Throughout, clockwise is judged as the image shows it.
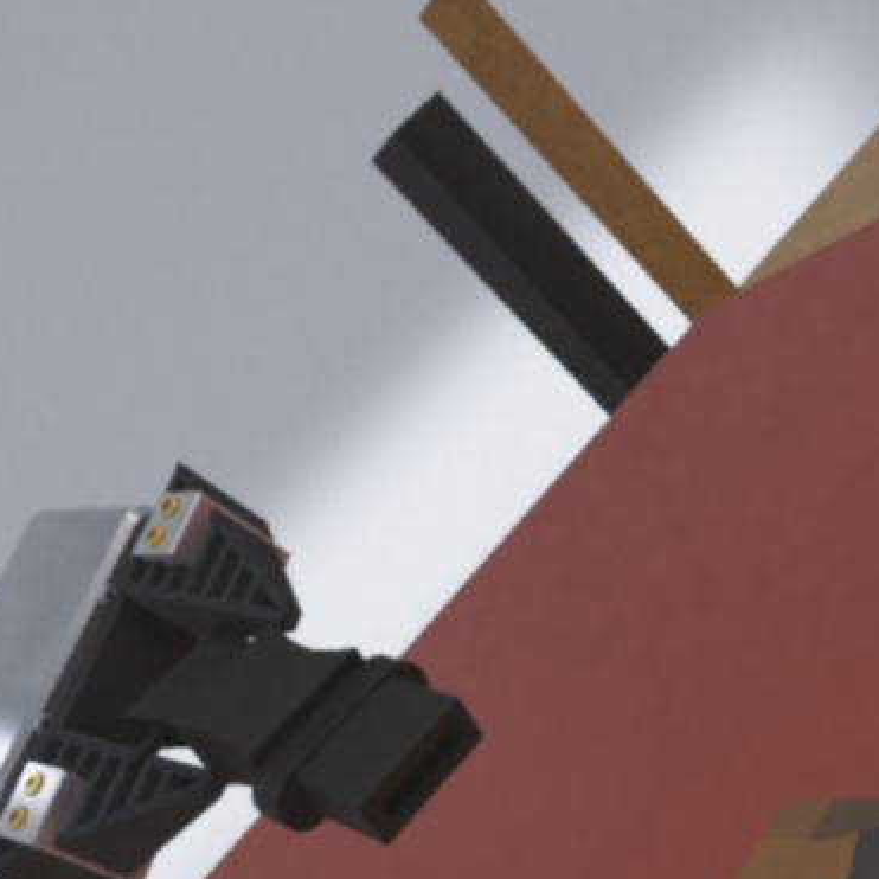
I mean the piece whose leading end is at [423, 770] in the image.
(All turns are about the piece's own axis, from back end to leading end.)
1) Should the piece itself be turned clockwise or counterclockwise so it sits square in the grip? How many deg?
Counterclockwise, 20°
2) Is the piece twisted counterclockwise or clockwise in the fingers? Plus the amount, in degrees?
Clockwise, 20°
